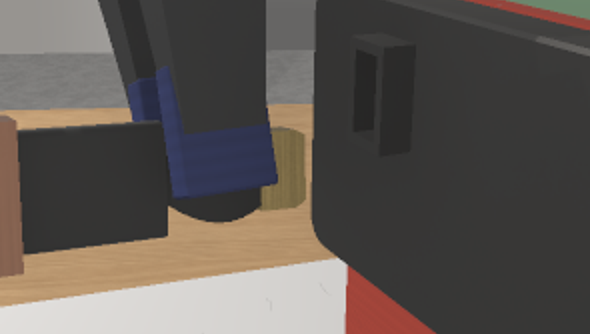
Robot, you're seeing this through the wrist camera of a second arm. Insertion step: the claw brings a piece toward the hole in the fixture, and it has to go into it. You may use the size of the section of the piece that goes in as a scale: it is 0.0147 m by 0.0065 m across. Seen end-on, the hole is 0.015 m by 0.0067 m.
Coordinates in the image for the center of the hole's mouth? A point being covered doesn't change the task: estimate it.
[364, 95]
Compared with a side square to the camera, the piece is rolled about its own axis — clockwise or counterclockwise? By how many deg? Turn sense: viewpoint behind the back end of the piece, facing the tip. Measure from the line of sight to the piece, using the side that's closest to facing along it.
Clockwise, 10.5°
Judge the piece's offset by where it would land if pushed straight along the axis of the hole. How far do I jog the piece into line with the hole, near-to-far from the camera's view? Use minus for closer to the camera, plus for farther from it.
-24.1 mm
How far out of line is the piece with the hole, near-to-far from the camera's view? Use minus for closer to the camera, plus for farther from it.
+24.1 mm
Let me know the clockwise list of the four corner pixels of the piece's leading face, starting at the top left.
[291, 131], [304, 134], [305, 200], [292, 195]
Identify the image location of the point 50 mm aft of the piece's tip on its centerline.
[31, 191]
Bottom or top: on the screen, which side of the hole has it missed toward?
bottom
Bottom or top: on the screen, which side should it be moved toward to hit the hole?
top
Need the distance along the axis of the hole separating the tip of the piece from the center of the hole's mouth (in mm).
2.3 mm
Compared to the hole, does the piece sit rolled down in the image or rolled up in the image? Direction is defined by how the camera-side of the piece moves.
Up
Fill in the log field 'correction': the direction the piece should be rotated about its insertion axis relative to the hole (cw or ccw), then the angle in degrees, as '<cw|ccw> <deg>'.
cw 9.7
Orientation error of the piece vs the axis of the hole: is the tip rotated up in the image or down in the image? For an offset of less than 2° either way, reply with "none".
Down
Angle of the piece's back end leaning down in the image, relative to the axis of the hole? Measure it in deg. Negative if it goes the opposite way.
-3.0
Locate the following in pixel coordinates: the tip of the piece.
[298, 165]
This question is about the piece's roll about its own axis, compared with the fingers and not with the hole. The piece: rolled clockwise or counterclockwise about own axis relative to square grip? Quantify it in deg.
Clockwise, 11.6°
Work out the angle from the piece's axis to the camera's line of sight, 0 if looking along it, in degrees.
64.1°
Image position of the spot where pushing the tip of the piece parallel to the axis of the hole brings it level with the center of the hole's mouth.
[309, 163]
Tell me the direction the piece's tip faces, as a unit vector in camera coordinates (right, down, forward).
[0.89, -0.06, 0.45]
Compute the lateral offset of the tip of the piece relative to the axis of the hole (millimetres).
26.4 mm
